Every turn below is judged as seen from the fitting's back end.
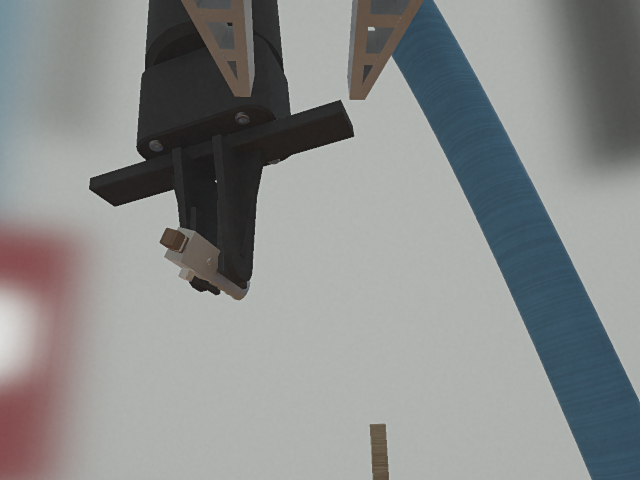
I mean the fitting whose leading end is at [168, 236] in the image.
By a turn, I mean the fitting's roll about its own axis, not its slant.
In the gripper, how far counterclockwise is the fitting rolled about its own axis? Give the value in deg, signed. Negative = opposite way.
28
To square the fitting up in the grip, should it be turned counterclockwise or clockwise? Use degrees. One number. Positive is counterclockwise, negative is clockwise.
-28
